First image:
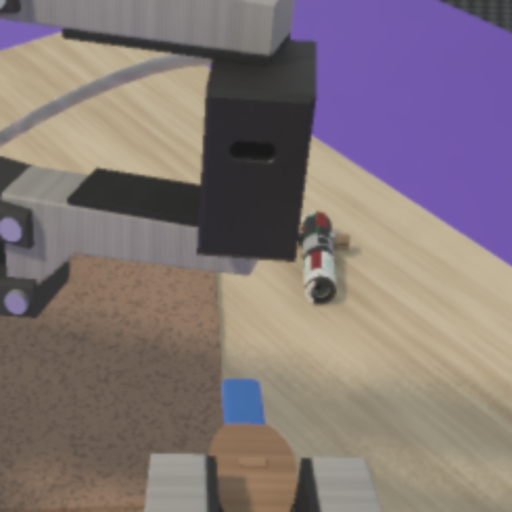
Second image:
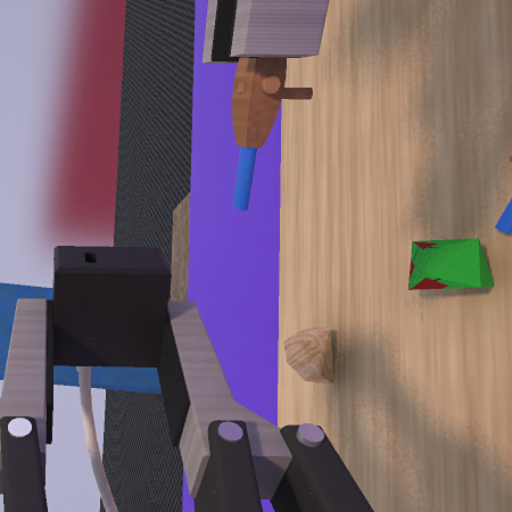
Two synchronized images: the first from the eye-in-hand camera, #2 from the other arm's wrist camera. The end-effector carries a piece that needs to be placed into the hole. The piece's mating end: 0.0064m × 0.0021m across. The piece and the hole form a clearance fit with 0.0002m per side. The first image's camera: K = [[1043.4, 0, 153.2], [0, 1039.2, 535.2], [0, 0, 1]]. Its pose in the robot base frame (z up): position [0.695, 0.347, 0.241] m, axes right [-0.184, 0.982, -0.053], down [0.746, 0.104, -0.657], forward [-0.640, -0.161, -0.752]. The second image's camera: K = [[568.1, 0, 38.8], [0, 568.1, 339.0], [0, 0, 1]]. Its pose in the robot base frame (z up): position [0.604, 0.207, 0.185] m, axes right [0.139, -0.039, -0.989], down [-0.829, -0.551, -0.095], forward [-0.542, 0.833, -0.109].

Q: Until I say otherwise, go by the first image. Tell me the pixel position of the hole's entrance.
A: x=252, y=152
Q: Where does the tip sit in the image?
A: x=240, y=384
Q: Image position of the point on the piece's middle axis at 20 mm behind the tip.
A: x=248, y=459
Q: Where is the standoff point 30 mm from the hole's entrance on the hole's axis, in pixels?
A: x=242, y=243
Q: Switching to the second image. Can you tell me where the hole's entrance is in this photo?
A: x=90, y=257
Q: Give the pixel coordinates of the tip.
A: x=239, y=208
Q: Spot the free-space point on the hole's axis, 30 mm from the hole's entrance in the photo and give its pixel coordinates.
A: x=98, y=123
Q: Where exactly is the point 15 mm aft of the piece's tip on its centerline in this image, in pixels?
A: x=250, y=138
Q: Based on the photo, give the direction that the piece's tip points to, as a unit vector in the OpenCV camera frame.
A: [-0.01, 0.92, 0.39]
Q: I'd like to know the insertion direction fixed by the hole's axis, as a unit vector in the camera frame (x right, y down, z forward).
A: [-0.01, 0.87, 0.49]
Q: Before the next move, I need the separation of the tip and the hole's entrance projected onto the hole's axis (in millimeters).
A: 11.9
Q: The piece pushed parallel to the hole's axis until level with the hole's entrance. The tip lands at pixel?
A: x=230, y=257
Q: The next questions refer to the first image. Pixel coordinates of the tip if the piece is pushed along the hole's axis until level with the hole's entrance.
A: x=244, y=345
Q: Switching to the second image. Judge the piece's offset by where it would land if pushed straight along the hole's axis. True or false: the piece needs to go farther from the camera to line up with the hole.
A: False
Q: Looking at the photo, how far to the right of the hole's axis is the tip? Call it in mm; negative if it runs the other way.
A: 32.5
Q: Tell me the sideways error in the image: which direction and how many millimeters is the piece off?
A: Right, 32.5 mm
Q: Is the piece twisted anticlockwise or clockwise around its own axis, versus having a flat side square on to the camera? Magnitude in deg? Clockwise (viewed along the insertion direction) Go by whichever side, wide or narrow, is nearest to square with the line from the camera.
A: 19° anticlockwise
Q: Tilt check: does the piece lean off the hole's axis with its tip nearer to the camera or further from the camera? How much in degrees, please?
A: 6° nearer
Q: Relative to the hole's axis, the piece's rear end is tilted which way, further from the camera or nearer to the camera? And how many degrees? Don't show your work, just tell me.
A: 6° further
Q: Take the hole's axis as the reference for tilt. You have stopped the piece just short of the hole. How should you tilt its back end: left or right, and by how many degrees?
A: Right, 2°
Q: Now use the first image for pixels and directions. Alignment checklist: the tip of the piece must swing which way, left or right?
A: right
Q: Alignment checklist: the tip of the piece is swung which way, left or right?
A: left
